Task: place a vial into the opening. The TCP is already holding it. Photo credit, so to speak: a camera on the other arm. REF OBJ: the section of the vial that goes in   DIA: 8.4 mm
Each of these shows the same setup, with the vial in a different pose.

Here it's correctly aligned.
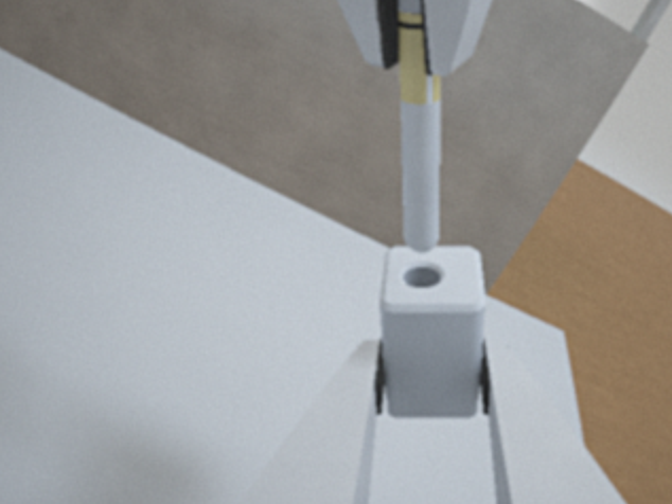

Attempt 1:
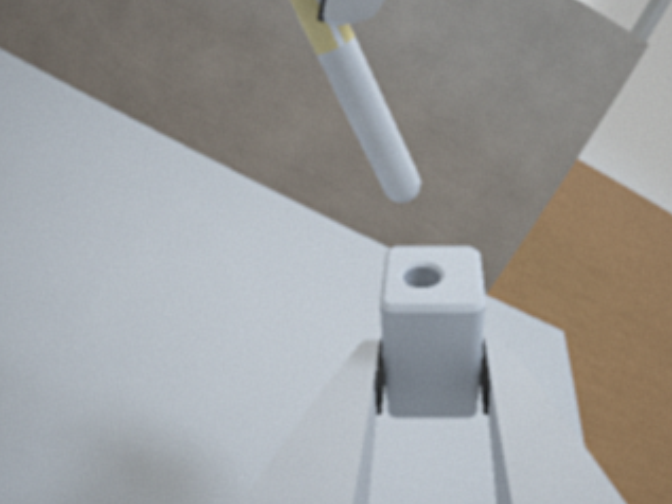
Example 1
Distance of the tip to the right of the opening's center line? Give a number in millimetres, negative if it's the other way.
-3

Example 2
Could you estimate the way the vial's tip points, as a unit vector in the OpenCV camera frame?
[0.36, 0.78, 0.51]

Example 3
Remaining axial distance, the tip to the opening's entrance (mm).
23 mm

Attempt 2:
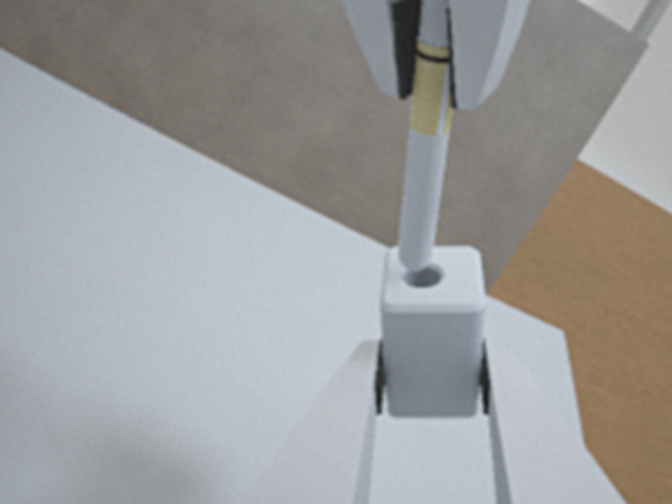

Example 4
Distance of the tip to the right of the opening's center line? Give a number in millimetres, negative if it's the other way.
-2

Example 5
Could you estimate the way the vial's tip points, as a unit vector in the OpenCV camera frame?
[-0.11, 0.81, 0.57]

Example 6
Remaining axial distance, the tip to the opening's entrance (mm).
3 mm

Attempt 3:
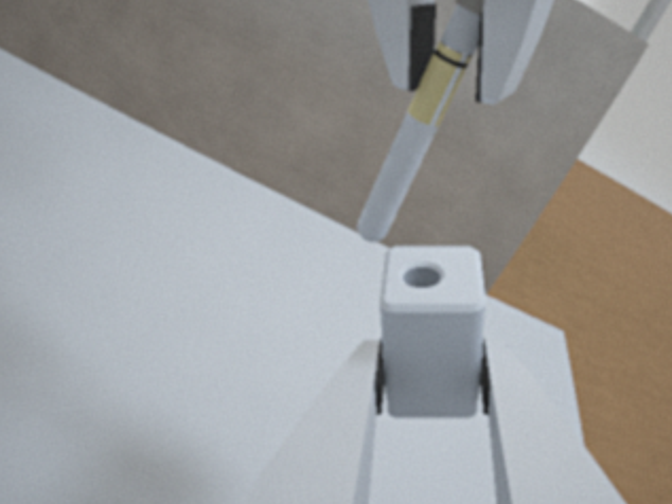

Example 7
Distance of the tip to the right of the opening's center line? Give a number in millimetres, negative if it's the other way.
-14

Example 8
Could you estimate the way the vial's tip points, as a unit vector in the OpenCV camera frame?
[-0.40, 0.78, 0.47]

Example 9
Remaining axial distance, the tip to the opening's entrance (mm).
1 mm
